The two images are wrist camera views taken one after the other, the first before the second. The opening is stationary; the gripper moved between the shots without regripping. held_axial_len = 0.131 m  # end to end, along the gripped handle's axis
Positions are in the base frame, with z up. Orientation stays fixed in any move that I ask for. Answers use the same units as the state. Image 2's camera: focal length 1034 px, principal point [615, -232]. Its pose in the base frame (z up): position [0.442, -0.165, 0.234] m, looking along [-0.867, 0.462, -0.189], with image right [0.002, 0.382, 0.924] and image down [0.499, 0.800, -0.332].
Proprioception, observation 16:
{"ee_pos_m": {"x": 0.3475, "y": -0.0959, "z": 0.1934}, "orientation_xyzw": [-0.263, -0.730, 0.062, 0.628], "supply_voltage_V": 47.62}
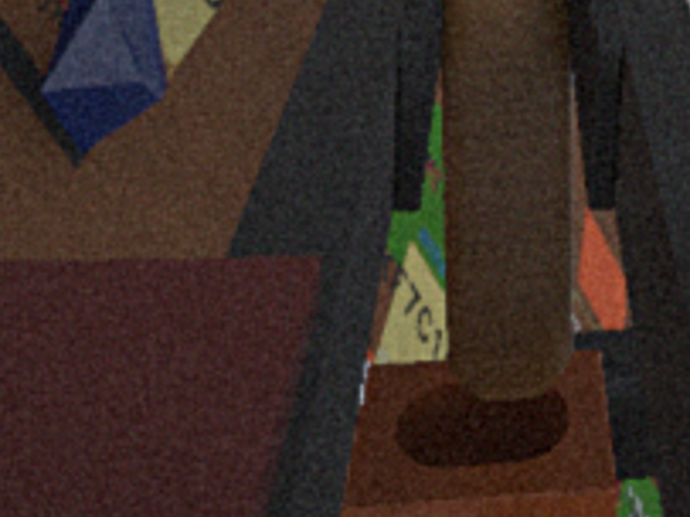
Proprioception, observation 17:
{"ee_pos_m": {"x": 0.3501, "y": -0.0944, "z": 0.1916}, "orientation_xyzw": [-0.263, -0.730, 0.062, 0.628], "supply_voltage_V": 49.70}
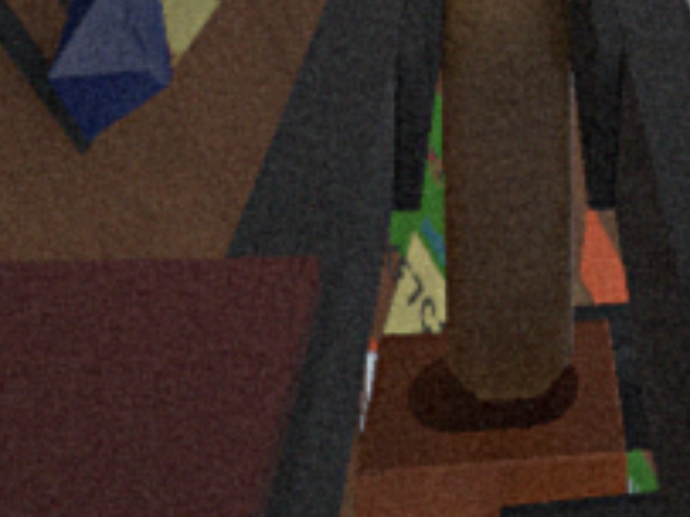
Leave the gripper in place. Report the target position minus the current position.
{"x": 0.0000, "y": 0.0000, "z": 0.0000}

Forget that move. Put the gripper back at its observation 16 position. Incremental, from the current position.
{"x": -0.0026, "y": -0.0015, "z": 0.0018}
